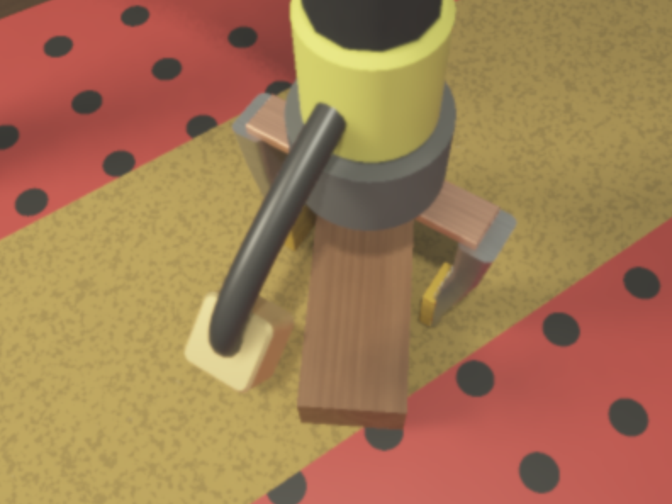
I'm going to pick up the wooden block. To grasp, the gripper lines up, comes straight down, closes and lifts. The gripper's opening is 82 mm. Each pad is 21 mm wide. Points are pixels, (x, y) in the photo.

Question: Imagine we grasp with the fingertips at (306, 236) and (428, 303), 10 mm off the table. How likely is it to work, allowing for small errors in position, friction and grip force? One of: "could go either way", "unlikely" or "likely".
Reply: could go either way
